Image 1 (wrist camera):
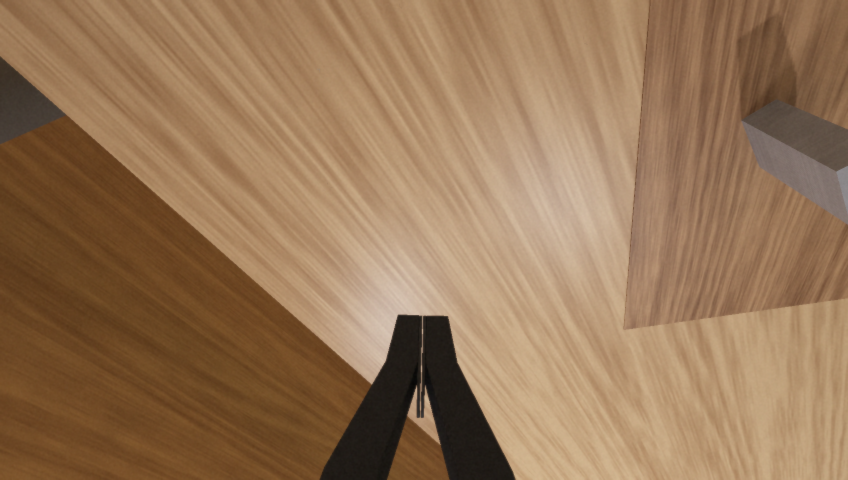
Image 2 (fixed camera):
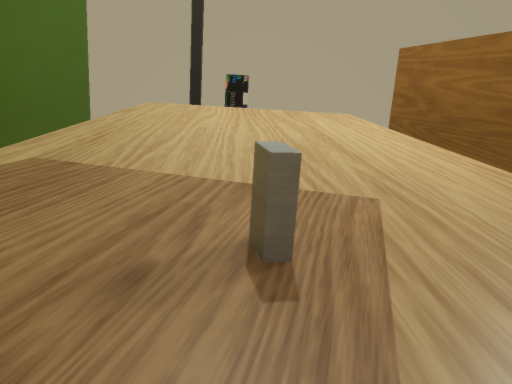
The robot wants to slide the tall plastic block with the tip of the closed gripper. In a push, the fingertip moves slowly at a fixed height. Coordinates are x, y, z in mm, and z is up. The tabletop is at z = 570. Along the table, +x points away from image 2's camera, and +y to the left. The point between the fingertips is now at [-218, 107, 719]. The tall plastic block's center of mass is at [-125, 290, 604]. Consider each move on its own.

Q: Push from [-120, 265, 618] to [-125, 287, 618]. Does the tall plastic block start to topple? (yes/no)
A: yes

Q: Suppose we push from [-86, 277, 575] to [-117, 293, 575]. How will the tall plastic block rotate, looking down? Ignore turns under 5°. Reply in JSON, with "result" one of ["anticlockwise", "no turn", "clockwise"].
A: {"result": "anticlockwise"}

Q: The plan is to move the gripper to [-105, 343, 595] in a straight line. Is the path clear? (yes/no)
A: no

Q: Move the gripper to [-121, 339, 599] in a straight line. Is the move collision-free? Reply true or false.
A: false
